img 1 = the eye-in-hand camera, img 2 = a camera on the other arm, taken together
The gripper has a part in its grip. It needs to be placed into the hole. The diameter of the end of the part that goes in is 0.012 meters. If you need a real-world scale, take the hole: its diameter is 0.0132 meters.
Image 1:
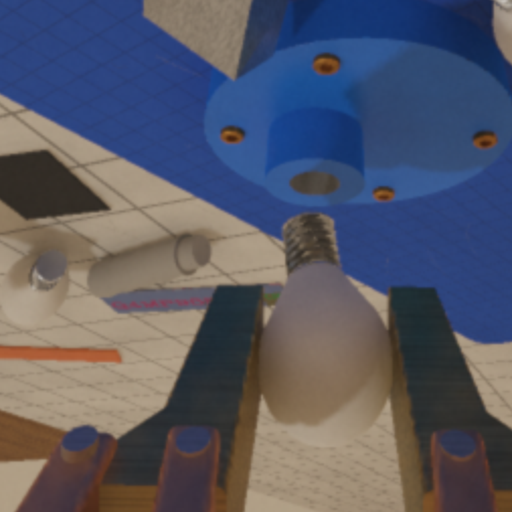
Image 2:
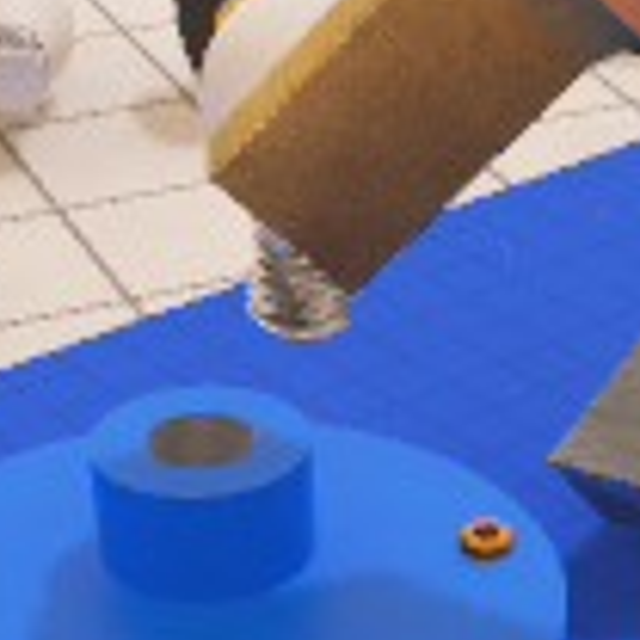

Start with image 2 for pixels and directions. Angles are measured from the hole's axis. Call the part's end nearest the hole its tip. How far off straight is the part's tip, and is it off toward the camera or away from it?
9°, away from the camera
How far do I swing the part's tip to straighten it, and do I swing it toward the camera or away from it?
9°, toward the camera
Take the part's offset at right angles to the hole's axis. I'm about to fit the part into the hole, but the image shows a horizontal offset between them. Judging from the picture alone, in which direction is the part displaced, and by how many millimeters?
Right, 12.1 mm.
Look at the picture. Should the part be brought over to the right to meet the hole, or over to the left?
left
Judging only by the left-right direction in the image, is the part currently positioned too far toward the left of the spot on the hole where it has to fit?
No
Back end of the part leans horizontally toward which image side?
Right
